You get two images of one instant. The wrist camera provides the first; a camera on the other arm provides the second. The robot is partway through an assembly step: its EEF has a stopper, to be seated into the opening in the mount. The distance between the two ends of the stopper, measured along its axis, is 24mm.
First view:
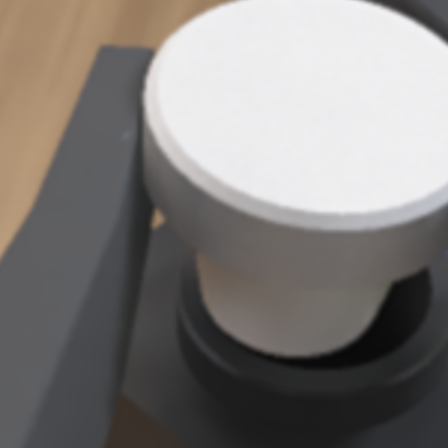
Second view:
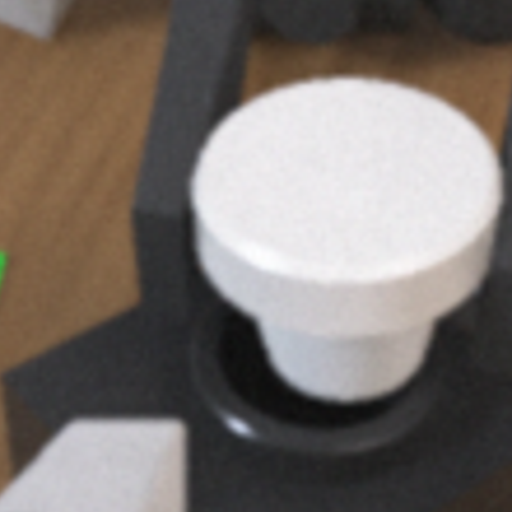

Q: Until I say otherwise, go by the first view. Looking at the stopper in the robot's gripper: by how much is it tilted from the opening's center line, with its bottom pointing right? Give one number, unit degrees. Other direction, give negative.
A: -5
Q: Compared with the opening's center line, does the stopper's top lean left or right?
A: Right
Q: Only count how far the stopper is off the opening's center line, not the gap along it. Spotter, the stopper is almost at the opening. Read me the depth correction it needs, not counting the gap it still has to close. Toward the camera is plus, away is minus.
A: -2 mm
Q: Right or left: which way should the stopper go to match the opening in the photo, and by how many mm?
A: Right, 3 mm
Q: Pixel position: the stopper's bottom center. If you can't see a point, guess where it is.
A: (289, 287)
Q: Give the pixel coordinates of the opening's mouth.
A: (319, 282)
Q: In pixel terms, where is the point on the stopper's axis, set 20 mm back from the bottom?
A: (314, 133)
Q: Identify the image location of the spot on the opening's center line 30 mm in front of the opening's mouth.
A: (333, 43)
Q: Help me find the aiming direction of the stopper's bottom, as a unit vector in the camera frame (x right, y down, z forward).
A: [-0.11, 0.71, 0.69]
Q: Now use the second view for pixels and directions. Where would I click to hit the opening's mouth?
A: (318, 351)
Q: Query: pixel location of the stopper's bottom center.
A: (346, 340)
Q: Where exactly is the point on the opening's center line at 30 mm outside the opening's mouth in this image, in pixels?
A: (339, 135)
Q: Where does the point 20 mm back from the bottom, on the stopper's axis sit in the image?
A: (346, 201)
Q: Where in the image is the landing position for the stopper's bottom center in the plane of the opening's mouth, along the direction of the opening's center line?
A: (346, 346)
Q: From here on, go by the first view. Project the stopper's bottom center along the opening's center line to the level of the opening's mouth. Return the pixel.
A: (289, 293)
